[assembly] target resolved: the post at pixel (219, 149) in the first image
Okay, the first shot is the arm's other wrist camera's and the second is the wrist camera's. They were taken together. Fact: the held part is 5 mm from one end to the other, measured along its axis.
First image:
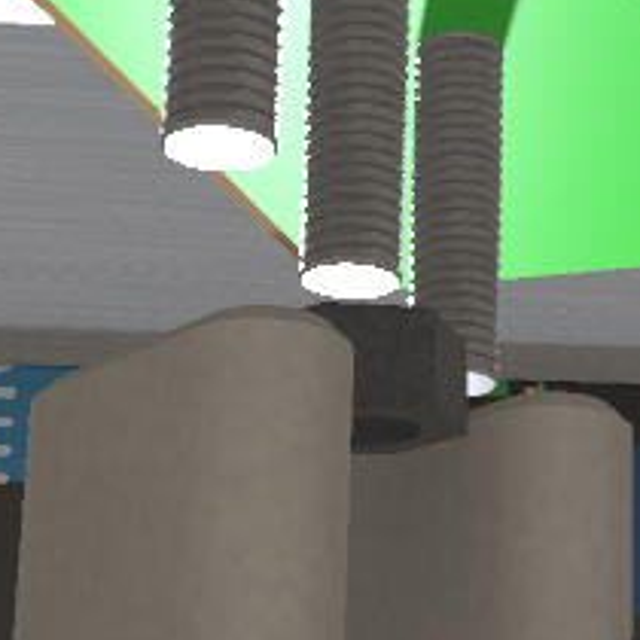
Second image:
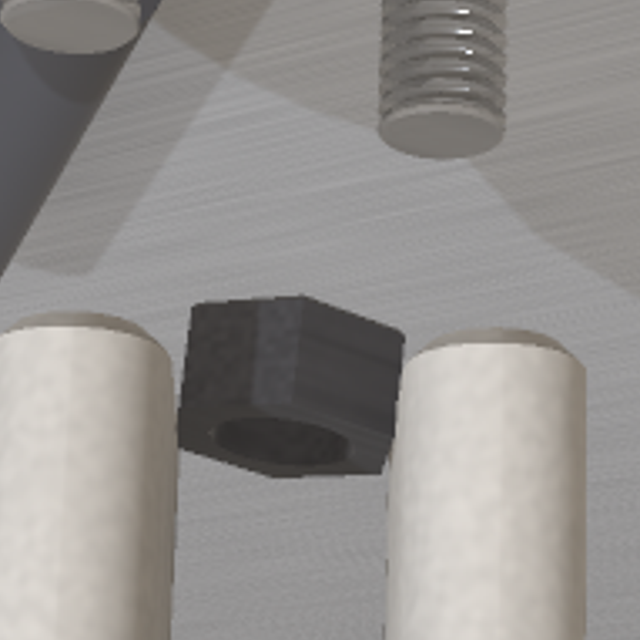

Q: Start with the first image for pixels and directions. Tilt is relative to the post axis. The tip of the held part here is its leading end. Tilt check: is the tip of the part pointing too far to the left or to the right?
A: left
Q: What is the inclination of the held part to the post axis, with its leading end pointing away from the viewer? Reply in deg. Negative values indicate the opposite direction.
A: -4
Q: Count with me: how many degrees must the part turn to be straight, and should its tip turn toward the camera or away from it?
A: 4 degrees, away from the camera.
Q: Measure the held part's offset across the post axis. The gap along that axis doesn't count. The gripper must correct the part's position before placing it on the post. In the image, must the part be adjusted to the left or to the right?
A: To the left
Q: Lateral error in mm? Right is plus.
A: 7.1 mm
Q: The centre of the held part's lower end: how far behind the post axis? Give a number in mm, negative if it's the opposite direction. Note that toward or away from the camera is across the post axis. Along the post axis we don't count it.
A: 1.1
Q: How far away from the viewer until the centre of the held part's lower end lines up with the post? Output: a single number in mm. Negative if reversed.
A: -1.1
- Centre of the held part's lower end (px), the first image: [356, 329]
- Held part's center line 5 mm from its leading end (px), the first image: [357, 429]
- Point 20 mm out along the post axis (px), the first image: [198, 543]
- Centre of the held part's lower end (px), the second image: [294, 336]
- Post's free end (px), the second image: [441, 136]
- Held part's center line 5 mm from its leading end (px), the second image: [282, 440]
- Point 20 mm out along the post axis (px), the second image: [432, 566]
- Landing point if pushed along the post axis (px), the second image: [301, 159]
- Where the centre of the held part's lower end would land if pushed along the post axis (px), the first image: [361, 165]
